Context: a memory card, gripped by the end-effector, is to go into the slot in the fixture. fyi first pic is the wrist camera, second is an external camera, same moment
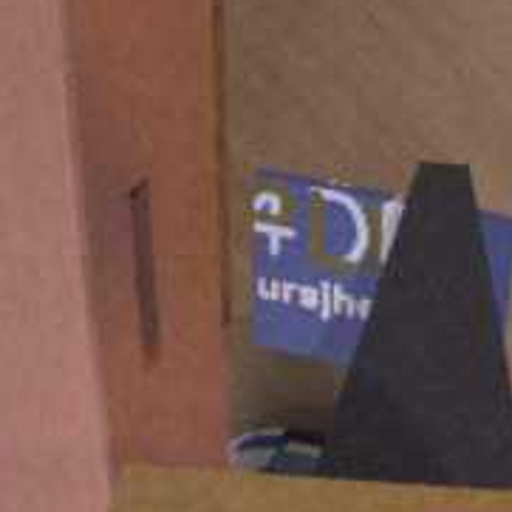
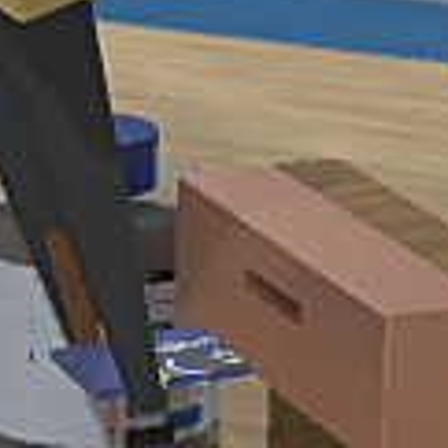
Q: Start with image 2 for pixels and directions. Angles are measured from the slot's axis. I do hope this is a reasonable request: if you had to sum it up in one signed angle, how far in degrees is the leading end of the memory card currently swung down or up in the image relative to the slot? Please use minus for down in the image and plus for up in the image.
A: +4°
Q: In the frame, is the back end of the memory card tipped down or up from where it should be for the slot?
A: down
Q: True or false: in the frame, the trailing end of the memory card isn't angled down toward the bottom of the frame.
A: False
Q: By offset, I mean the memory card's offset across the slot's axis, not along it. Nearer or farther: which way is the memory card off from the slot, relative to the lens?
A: Farther
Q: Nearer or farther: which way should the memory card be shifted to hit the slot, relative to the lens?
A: Nearer
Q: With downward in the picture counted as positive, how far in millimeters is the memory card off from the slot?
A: +9.2 mm
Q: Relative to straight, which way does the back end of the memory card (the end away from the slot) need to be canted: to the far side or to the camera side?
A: Camera side
